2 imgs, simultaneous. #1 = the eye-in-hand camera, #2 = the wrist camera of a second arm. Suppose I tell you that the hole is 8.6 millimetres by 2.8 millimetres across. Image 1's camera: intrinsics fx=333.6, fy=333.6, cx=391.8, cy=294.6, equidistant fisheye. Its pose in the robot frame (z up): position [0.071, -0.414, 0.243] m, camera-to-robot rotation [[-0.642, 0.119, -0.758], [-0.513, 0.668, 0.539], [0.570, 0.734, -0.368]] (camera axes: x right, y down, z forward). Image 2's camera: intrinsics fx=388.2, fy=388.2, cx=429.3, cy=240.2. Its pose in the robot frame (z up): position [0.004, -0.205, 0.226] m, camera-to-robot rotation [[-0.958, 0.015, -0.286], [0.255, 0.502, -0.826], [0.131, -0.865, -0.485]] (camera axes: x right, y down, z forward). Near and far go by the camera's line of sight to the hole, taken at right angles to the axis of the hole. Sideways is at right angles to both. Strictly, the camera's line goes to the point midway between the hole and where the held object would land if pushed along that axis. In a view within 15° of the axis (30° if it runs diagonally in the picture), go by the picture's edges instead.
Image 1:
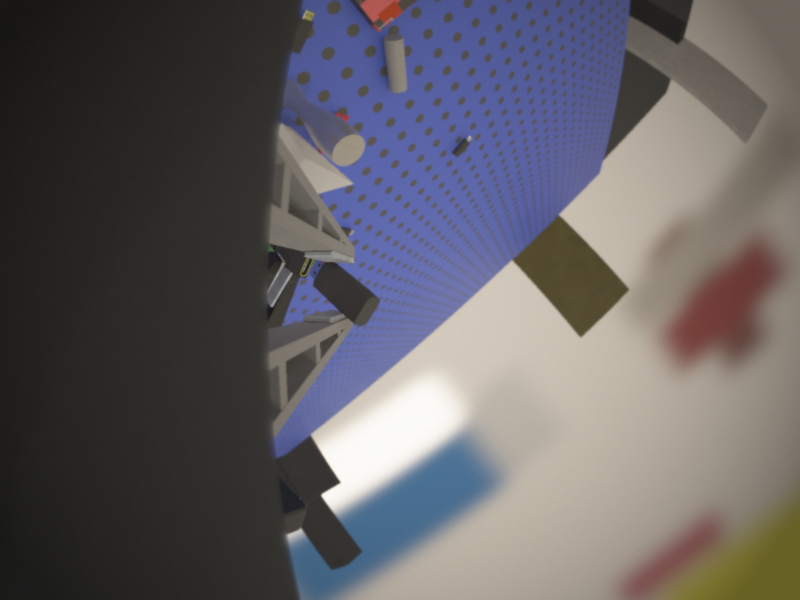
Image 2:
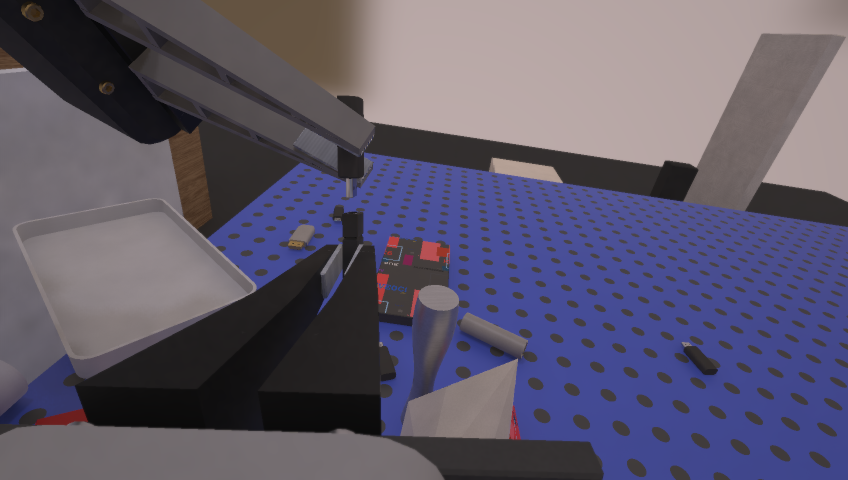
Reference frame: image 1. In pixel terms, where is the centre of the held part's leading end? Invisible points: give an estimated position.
(314, 265)
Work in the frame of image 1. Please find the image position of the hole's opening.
(307, 265)
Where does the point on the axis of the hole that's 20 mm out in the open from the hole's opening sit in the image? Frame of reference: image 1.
(336, 285)
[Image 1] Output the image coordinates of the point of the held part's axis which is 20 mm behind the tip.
(344, 291)
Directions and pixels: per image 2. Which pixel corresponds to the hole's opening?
(353, 212)
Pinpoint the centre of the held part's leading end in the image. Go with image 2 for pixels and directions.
(351, 196)
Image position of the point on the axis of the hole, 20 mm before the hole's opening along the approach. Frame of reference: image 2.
(353, 155)
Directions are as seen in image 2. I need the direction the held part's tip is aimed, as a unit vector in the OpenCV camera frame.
[-0.04, 0.97, 0.24]
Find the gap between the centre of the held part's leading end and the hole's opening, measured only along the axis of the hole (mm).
5.5
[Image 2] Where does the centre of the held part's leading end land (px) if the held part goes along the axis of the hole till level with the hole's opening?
(351, 212)
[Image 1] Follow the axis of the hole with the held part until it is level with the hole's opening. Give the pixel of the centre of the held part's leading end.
(307, 260)
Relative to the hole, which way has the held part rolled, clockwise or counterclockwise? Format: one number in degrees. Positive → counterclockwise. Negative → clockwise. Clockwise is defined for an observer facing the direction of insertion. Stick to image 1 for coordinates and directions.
-1
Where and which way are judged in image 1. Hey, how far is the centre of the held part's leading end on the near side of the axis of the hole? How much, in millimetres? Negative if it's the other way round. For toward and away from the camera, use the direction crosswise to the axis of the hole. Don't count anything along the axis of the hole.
1.4
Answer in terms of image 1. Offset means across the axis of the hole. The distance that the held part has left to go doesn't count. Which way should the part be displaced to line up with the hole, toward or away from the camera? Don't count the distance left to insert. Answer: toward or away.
away
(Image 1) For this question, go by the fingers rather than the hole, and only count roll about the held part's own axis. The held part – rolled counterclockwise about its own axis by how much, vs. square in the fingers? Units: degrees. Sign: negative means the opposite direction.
-12
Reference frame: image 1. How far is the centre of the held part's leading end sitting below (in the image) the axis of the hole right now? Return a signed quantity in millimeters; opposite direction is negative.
-1.8
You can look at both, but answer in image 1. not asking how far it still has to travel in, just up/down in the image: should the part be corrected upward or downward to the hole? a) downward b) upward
a
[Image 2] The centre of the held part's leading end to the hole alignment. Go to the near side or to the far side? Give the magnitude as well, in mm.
2.2 mm to the near side
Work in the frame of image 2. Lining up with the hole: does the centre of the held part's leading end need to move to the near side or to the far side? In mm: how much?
2.2 mm to the near side
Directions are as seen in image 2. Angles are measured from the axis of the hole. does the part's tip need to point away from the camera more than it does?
no
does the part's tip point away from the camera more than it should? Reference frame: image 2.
yes
